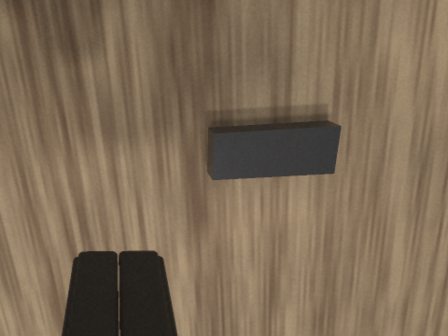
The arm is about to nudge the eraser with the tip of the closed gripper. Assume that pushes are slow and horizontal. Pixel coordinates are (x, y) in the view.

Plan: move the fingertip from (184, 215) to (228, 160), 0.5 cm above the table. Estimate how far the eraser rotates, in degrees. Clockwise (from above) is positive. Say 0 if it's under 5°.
36

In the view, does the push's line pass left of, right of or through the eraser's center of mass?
Left of it

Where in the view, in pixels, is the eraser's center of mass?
(270, 150)

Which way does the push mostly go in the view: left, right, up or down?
up
